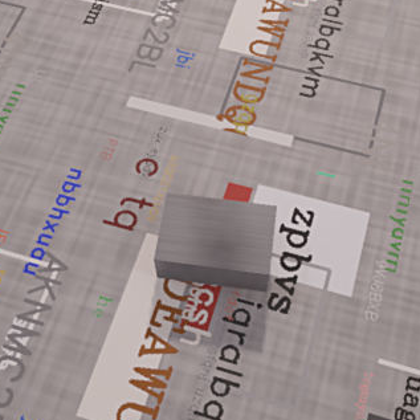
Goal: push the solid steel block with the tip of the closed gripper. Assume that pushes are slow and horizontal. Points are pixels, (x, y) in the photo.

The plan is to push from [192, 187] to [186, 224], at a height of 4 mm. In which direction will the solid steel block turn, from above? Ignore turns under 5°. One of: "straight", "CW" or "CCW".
CCW

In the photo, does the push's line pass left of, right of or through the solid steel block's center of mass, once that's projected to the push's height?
Left of it

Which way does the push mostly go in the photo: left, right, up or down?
down
